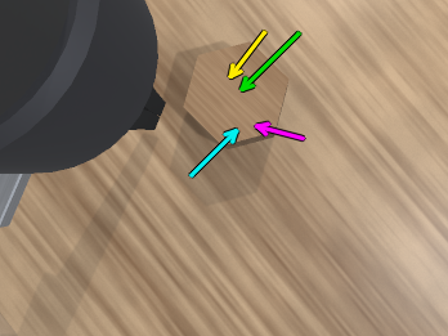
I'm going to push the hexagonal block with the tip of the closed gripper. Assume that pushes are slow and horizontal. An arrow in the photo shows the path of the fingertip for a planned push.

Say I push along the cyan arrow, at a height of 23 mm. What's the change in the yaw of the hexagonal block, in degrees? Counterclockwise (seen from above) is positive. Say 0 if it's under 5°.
21
